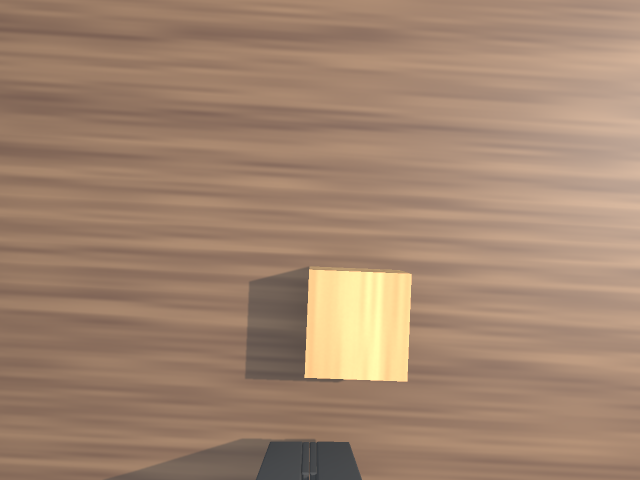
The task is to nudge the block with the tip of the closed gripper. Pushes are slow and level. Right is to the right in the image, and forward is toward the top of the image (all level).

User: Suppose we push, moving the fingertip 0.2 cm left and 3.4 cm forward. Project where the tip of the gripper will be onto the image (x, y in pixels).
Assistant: (303, 342)

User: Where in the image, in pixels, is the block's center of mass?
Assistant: (355, 320)

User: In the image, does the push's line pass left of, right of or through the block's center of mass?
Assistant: Left of it

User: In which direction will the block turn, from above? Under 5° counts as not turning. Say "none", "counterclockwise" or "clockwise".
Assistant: clockwise

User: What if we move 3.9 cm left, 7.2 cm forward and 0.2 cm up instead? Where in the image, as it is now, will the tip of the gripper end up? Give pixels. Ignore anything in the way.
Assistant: (174, 211)
